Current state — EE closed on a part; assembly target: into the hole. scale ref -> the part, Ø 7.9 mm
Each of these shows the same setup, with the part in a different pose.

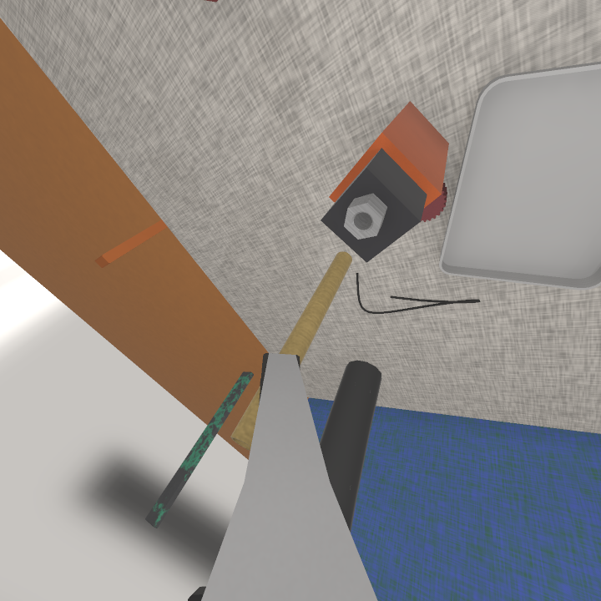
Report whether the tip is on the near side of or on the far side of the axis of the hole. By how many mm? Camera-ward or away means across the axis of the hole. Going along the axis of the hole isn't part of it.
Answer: 4.3 mm to the far side

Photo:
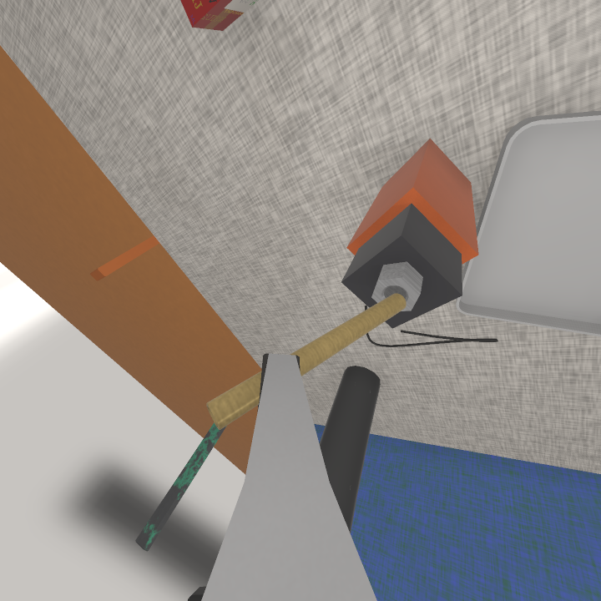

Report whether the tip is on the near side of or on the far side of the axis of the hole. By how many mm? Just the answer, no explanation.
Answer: 0.4 mm to the far side

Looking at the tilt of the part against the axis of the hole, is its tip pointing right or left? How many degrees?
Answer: 27° right

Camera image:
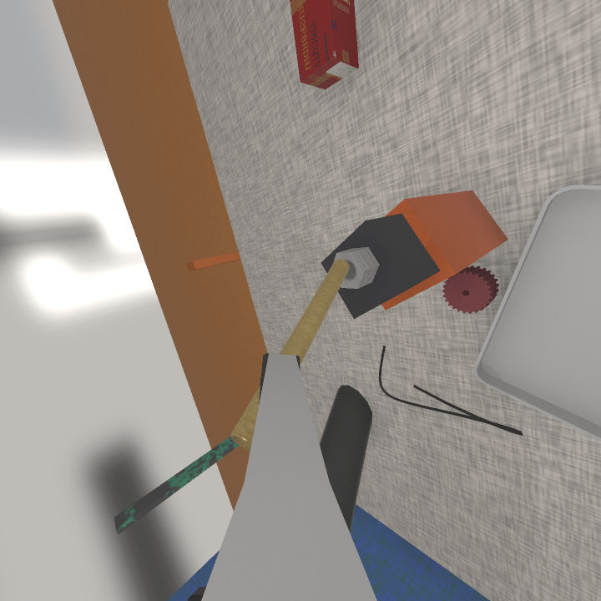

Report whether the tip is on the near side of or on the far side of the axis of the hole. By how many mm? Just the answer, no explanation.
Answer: 3.0 mm to the near side

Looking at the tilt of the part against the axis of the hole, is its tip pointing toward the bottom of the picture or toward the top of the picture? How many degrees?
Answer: 24° up
